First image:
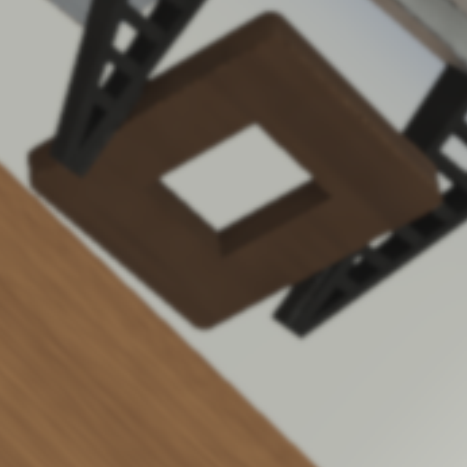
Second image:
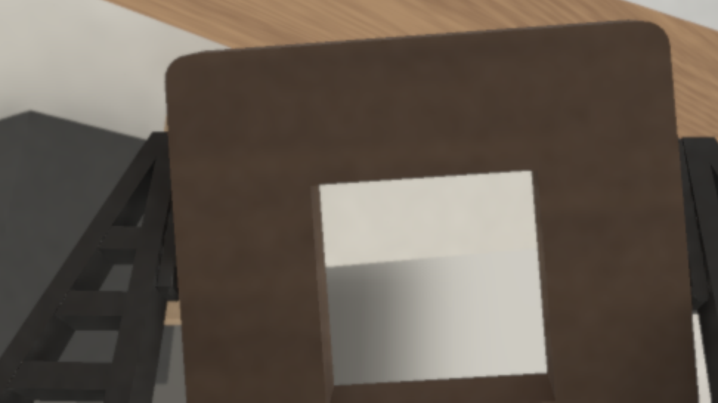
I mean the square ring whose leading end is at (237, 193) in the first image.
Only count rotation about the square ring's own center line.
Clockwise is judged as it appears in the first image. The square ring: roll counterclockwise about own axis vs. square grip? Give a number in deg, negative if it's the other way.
-5

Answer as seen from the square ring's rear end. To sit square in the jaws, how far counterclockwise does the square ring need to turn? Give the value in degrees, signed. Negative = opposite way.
-5

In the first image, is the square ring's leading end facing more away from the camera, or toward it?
Toward
